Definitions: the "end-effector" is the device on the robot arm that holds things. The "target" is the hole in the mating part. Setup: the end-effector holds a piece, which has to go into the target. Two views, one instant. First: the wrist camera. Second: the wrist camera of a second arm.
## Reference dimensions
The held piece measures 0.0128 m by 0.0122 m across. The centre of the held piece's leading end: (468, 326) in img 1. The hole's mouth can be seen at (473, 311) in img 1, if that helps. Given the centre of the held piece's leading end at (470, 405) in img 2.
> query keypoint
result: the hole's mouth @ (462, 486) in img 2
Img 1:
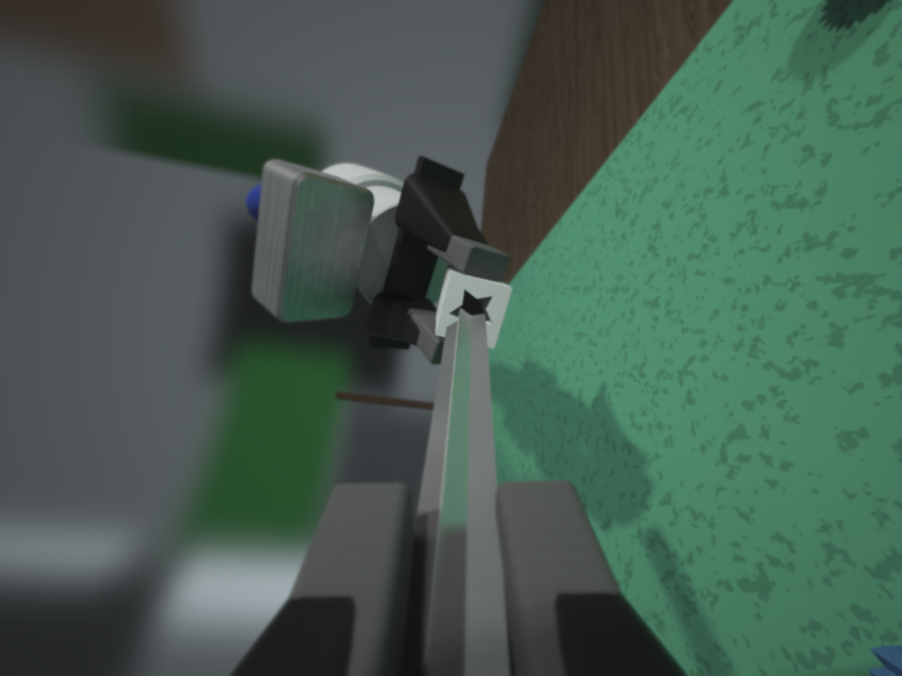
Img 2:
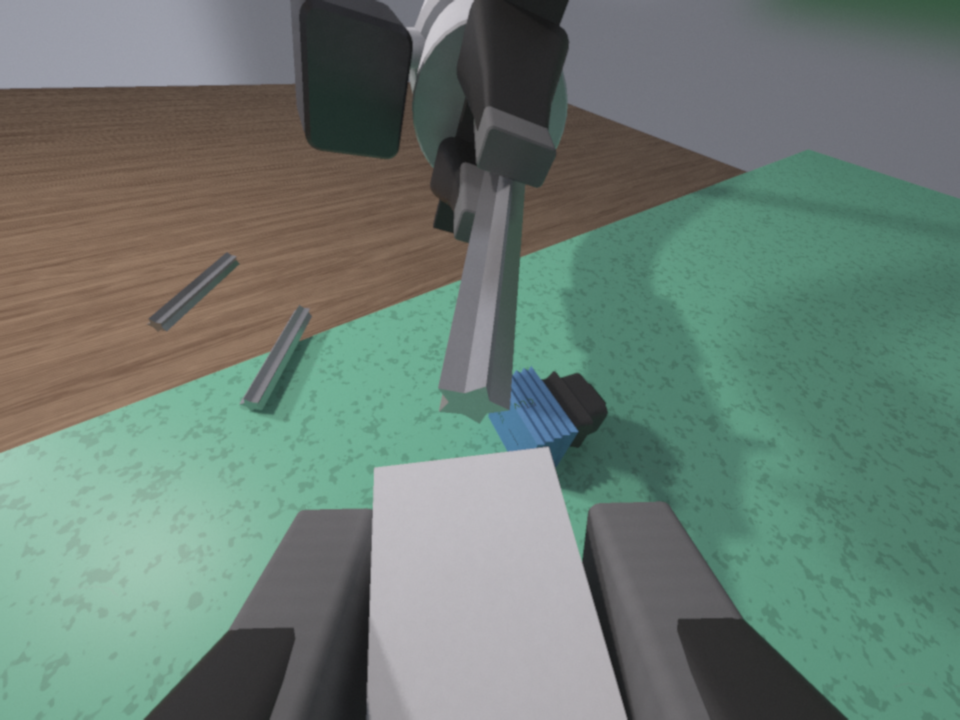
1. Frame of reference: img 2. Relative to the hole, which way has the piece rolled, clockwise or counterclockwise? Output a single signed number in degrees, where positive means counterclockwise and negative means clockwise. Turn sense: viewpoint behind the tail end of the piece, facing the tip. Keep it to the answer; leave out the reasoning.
1
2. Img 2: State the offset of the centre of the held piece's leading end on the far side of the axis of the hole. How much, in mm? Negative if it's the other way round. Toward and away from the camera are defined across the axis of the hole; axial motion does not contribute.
-1.9
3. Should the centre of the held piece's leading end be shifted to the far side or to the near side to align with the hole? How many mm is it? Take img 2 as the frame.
1.9 mm to the far side
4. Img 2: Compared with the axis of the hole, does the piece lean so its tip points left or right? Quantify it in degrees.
15 degrees left
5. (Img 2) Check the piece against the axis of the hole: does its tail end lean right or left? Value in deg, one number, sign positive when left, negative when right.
-15
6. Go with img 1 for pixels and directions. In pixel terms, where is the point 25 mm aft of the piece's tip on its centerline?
(466, 371)
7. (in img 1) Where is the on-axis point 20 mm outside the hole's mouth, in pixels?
(480, 324)
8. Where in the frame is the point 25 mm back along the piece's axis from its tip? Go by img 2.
(485, 302)
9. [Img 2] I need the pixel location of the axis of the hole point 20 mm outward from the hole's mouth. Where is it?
(449, 379)
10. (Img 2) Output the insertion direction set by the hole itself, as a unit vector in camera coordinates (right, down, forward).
[0.15, 0.78, -0.61]
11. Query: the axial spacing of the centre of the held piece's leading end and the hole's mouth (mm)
12.7
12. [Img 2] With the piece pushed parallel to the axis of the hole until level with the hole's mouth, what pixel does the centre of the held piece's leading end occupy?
(481, 478)
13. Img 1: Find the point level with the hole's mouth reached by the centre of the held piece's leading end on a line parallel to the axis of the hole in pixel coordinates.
(465, 318)
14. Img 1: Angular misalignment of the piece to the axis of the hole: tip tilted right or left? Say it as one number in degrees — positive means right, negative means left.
5
